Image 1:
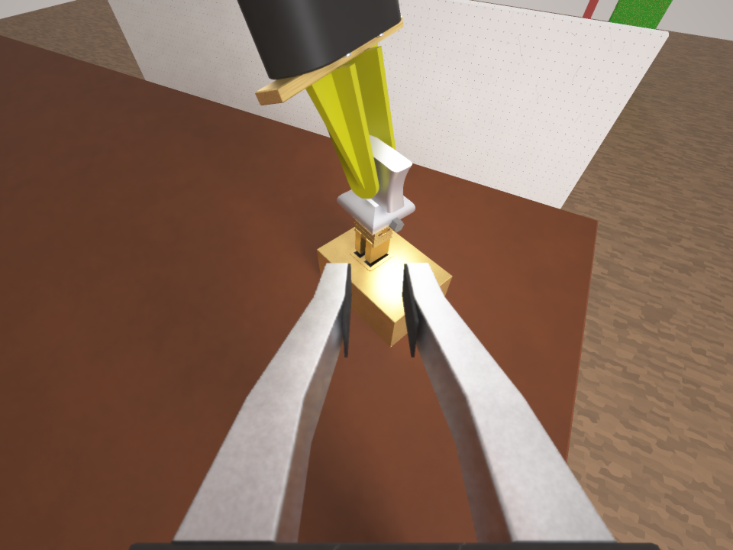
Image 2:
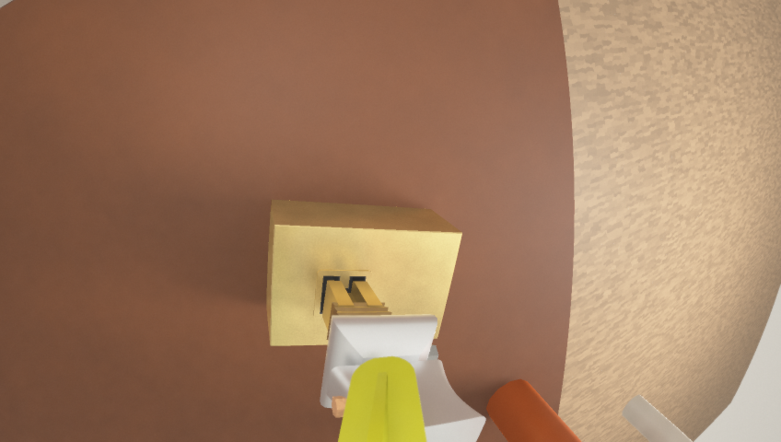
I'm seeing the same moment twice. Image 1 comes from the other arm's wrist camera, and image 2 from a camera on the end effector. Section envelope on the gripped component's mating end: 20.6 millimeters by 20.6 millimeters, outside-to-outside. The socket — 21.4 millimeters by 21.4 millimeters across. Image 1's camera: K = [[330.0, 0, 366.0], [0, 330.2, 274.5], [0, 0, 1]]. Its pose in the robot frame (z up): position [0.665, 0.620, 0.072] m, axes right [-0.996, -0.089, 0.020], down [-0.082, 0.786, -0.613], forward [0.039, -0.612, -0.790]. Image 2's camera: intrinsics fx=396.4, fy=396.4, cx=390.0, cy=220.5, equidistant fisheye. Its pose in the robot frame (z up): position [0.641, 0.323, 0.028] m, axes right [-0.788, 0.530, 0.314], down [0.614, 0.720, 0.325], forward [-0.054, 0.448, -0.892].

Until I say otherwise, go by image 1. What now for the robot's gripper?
Turn the gripped component 2° anticlockwise, as seen from its rear end. Then push it straight in.
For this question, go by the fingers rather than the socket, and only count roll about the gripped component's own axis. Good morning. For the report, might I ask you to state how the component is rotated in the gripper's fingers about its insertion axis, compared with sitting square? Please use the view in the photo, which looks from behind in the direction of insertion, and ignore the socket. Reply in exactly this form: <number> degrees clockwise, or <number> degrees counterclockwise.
21 degrees clockwise
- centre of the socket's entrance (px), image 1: [371, 253]
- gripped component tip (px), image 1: [371, 251]
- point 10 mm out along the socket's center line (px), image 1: [371, 245]
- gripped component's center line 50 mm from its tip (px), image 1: [375, 207]
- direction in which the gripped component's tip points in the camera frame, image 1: [-0.05, 0.60, 0.80]
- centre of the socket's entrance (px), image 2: [342, 295]
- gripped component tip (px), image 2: [343, 298]
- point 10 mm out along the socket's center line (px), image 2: [346, 305]
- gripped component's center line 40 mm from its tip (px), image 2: [367, 343]
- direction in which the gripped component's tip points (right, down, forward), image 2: [-0.34, -0.32, 0.88]
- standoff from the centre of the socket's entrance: 3.0 mm
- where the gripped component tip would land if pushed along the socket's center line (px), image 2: [342, 295]
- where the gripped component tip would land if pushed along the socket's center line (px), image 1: [371, 253]
